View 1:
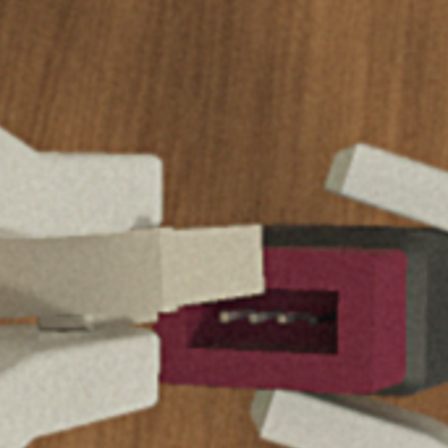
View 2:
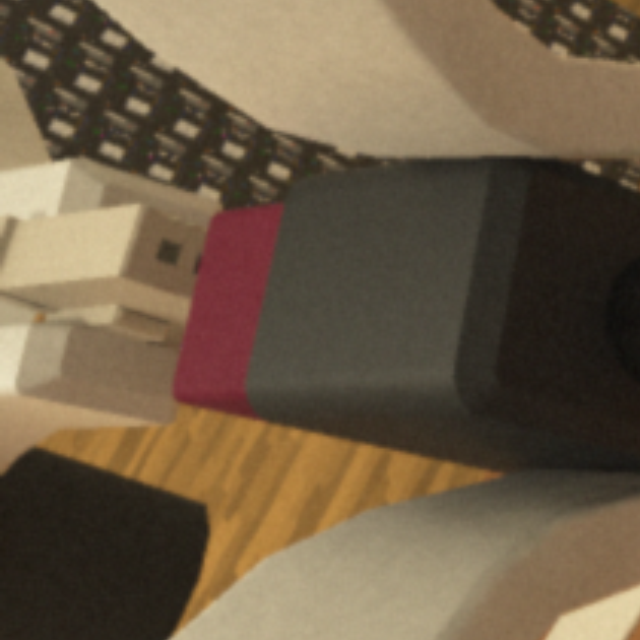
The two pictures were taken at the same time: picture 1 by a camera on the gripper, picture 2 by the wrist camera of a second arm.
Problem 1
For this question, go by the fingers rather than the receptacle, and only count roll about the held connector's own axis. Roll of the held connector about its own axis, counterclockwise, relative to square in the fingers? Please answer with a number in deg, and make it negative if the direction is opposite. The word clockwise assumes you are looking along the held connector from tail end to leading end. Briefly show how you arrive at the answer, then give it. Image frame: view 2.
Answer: Across its leading end, its midline runs from (212, 307) to (233, 237)
Square in the fingers, that would run from (215, 308) to (231, 237)
So it's rolled about 4° counterclockwise
Answer: 4
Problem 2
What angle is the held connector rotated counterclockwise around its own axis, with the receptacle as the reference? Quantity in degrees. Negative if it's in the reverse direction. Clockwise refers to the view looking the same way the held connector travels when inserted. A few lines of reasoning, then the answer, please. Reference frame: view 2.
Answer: Across its leading end, its midline runs from (212, 307) to (233, 237)
Matched to the receptacle, that would run from (215, 308) to (231, 237)
So it's rolled about 4° counterclockwise
Answer: 4
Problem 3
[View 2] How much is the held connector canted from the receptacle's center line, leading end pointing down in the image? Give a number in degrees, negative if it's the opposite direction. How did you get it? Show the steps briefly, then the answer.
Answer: Leading end at (223, 272)
10 mm back along its center line: (146, 280)
If it were straight, that would be at (146, 280)
The difference has a component of 0.0 px down in the image
At about 12.89 px/mm, that's 0.0 / 12.89 = 0.0 mm
Its tail end leans asin(0.0 / 10) = 0° that way
Answer: 0
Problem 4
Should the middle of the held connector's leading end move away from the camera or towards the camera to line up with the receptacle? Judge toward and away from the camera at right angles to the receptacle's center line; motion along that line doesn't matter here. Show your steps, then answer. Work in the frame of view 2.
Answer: View 2: leading end at (223, 272), receptacle at (337, 341)
View 1: leading end at (181, 262), receptacle at (261, 319)
Let g be the gap along the axis, d the offset away from view 2's camera, and s the offset downward in view 2
s ≈ -5.7 mm
In view 2 it looks 7.7 mm out along the axis: 0.58 g - 0.81 d - 0.03 s = 7.7
In view 1 it looks 5.7 mm out along the axis: 0.42 g + 0.78 d + 0.46 s = 5.7
Solving: g = 15.9 mm, d = 2.1 mm
Answer: Towards
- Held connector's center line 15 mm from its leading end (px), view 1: (88, 272)
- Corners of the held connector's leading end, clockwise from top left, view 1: (100, 234), (261, 225), (265, 291), (103, 298)
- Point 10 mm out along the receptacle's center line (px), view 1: (212, 329)
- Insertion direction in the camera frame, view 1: [0.29, 0.01, 0.96]
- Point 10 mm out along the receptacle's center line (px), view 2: (250, 348)
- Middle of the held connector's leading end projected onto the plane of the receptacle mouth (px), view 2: (356, 258)
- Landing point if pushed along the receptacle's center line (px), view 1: (260, 254)
